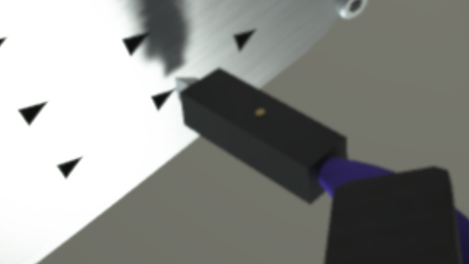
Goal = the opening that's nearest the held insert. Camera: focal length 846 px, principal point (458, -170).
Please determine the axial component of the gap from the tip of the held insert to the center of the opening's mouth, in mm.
2.1 mm

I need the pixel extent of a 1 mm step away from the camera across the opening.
3.7

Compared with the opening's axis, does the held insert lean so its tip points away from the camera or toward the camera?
Away

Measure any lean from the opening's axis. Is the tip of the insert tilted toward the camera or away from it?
away

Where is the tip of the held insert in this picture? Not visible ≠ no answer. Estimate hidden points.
(181, 84)

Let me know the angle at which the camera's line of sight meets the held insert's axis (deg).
47 deg

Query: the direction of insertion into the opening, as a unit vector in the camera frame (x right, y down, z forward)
[-0.71, -0.41, 0.57]

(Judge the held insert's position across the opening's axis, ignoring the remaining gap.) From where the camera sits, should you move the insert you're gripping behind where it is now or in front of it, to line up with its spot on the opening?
Behind

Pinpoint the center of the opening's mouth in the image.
(161, 98)

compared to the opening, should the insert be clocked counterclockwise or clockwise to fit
counterclockwise

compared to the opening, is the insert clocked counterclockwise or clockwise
clockwise

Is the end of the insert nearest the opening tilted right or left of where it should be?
left

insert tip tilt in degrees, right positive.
-12

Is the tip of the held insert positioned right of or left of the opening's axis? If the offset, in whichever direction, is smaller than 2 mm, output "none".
Right

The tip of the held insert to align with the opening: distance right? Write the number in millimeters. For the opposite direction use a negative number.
-3.9

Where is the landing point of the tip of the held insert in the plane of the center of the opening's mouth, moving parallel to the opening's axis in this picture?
(175, 77)

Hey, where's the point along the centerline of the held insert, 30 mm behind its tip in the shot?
(308, 158)

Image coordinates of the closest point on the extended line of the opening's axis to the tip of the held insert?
(167, 106)
